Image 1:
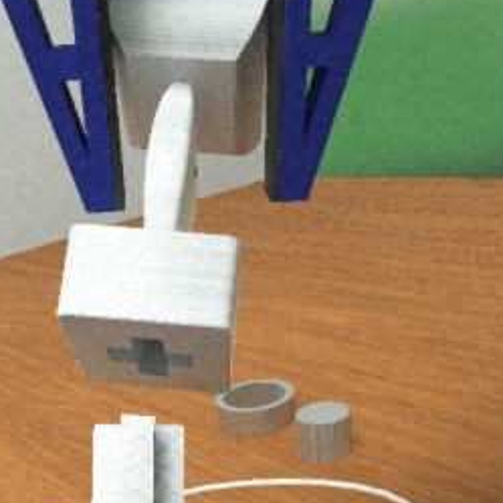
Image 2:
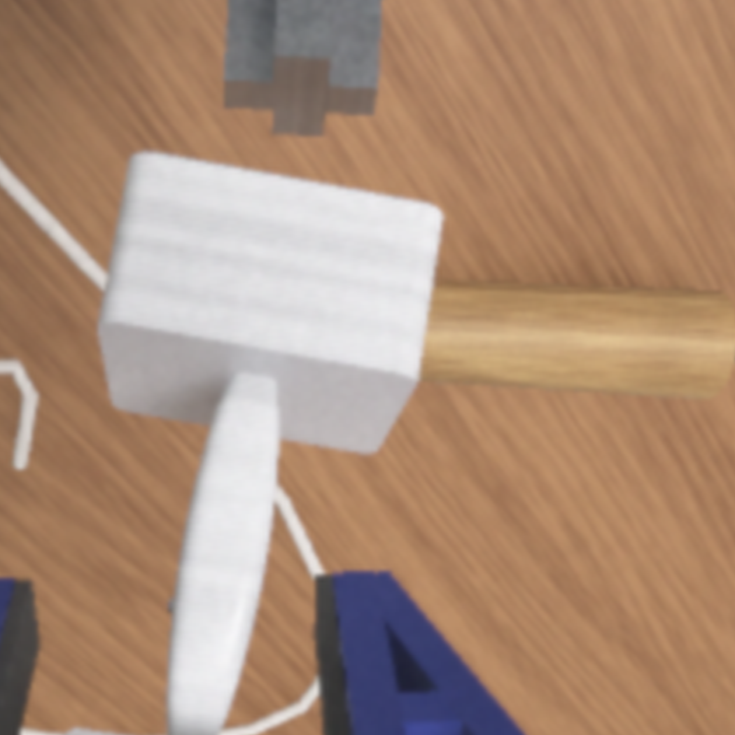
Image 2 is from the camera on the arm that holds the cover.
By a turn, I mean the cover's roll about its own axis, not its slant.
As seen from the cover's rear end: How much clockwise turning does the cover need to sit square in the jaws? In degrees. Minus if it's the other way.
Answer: -3
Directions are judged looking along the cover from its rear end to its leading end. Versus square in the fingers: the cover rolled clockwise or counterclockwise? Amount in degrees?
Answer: 3 degrees clockwise
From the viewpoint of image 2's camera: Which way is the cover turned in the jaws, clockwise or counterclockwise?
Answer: Clockwise
